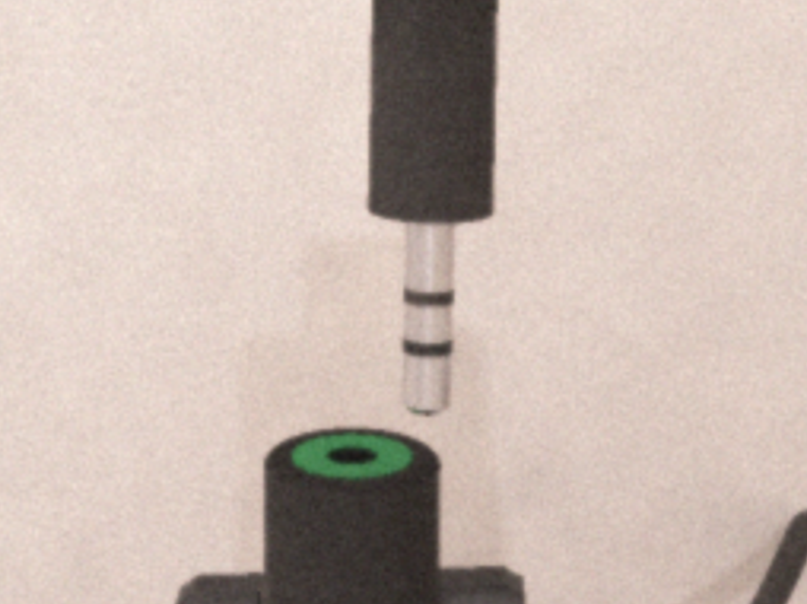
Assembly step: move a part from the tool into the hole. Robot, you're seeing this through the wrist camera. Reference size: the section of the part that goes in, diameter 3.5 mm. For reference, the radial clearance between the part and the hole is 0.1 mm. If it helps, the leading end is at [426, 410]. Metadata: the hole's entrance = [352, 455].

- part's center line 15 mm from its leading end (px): [430, 197]
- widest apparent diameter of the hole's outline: 52 px
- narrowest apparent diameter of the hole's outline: 19 px
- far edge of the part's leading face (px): [426, 405]
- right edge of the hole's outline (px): [378, 456]
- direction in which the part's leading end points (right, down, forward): [-0.02, 1.00, 0.02]
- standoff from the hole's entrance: 3.7 mm
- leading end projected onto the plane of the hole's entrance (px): [426, 461]
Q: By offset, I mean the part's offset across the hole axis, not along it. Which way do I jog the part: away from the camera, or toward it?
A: away
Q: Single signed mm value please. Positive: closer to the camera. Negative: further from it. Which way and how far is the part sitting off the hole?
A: 1.0
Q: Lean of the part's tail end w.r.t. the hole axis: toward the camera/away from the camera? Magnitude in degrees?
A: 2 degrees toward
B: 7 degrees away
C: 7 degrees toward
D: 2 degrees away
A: D
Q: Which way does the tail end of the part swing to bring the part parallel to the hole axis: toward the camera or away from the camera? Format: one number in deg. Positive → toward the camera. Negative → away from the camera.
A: 2
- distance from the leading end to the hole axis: 5.3 mm
